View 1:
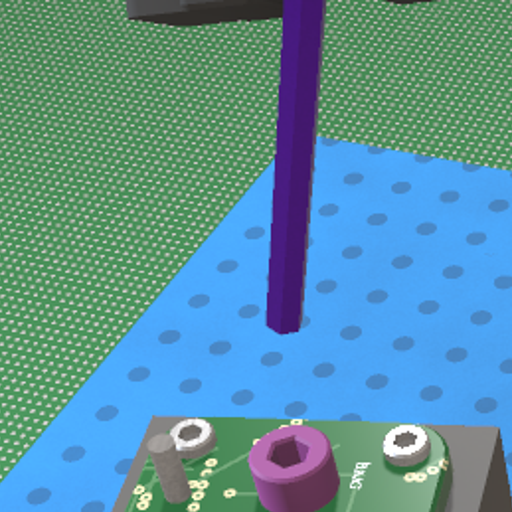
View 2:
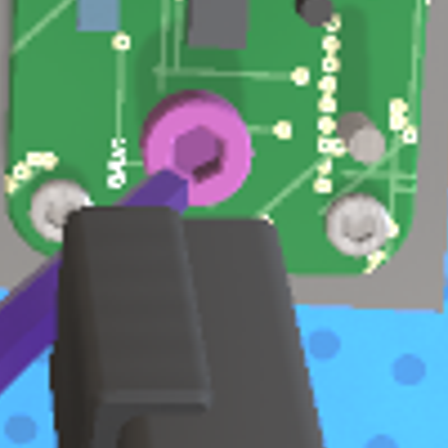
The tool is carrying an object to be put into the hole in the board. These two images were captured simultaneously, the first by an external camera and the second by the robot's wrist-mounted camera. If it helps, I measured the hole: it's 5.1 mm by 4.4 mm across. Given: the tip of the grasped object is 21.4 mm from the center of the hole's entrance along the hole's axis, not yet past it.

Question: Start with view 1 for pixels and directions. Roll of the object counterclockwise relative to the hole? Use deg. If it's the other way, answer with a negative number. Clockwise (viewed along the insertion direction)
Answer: 2
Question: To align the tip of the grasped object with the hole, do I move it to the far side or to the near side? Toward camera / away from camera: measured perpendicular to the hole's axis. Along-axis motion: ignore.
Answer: far side
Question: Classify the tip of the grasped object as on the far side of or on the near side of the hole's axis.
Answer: near side
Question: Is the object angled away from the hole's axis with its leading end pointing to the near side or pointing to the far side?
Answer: far side
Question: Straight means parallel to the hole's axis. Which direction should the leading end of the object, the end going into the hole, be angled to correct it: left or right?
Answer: right
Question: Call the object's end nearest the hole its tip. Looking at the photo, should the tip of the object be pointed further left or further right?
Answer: It should be pointed further right.
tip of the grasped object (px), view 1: [284, 324]
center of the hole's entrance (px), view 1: [289, 451]
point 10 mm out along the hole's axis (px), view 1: [272, 391]
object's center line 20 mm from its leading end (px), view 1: [293, 188]
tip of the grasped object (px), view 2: [166, 192]
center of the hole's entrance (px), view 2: [197, 153]
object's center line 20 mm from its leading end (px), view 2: [111, 242]
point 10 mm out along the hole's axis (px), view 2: [204, 175]
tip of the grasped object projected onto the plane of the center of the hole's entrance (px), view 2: [154, 144]
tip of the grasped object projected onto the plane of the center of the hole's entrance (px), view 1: [319, 456]
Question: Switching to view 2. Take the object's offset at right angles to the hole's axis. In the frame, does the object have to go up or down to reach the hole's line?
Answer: It has to go down in the frame.
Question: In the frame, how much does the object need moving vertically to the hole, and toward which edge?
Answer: 0.8 mm, toward the bottom edge
